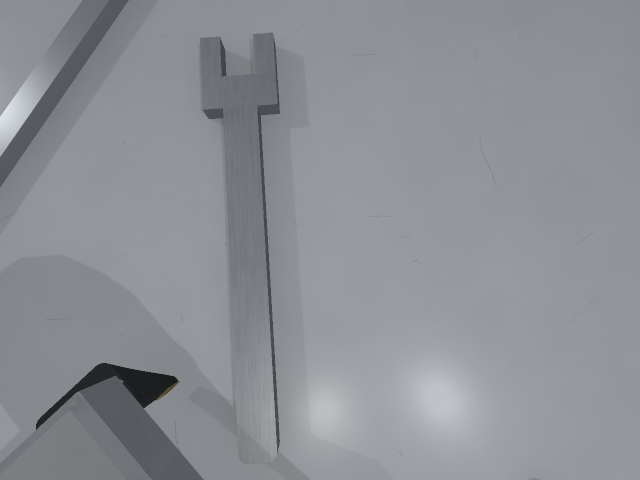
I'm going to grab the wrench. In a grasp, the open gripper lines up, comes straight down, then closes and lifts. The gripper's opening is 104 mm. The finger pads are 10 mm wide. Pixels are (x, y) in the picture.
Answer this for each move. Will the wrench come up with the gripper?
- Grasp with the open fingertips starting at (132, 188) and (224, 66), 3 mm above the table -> No.
